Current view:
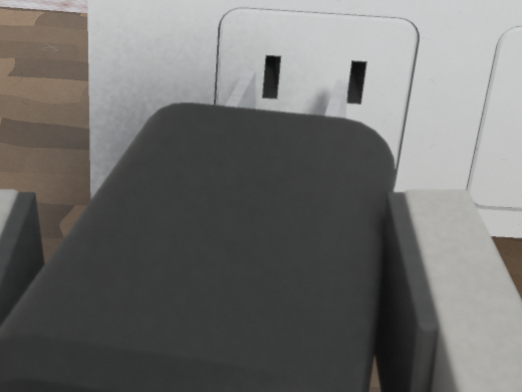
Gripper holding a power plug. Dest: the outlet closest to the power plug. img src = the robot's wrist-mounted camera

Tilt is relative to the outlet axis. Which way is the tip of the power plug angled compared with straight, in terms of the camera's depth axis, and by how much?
Away from the camera, 3°

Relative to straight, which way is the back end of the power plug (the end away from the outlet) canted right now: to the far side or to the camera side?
Camera side

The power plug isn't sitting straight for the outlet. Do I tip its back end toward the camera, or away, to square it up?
Away

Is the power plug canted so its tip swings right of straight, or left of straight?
Right

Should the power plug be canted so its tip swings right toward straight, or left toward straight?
Left

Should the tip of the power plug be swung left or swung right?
It should be swung left.

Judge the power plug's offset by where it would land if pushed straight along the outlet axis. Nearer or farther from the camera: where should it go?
farther

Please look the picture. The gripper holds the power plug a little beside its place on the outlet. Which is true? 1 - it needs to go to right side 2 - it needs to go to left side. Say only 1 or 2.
1

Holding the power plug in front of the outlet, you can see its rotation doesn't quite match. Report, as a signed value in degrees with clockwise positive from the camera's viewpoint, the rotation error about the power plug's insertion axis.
-4 degrees

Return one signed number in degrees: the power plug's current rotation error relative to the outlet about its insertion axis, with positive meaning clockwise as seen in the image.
-4

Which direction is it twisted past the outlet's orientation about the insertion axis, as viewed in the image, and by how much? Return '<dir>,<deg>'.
counterclockwise,4
